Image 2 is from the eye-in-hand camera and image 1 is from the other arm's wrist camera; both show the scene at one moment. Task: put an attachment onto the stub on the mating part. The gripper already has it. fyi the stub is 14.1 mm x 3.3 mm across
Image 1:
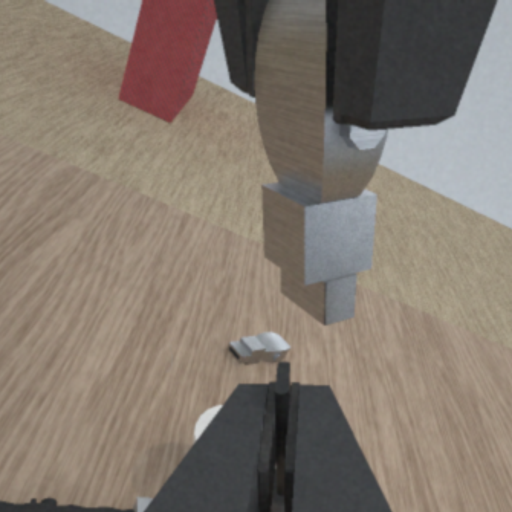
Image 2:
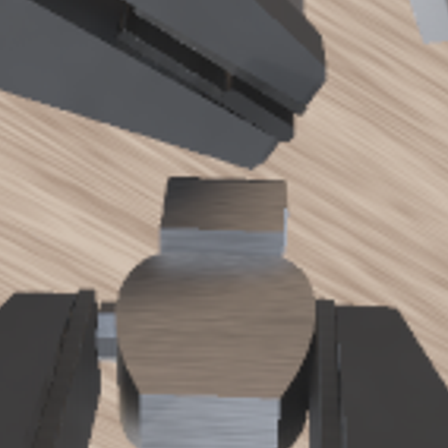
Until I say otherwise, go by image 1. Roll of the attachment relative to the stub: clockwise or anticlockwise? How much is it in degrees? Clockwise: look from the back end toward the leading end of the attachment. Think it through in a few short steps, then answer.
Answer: Across its leading end, its midline runs from (300, 309) to (331, 301)
Matched to the stub, that would run from (298, 304) to (334, 305)
So it's rolled about 32° anticlockwise
Answer: anticlockwise, 32°
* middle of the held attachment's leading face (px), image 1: (316, 305)
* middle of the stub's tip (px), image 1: (282, 376)
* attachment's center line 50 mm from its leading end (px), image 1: (320, 39)
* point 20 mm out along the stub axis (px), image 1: (281, 300)
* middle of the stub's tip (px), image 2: (259, 116)
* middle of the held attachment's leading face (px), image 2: (226, 200)
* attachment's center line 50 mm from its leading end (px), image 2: (212, 387)
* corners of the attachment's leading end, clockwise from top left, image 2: (167, 175), (287, 179), (285, 224), (167, 220)
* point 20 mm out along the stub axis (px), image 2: (257, 167)
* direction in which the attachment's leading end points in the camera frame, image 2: [0.03, -0.52, 0.86]
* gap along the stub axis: 19.5 mm
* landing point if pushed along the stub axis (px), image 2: (231, 148)
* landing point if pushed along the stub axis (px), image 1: (314, 379)
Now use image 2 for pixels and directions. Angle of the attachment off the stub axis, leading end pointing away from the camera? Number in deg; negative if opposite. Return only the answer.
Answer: 0
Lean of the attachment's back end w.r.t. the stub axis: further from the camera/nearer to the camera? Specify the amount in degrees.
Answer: 0°
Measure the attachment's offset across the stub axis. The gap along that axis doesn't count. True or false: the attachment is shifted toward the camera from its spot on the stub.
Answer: False
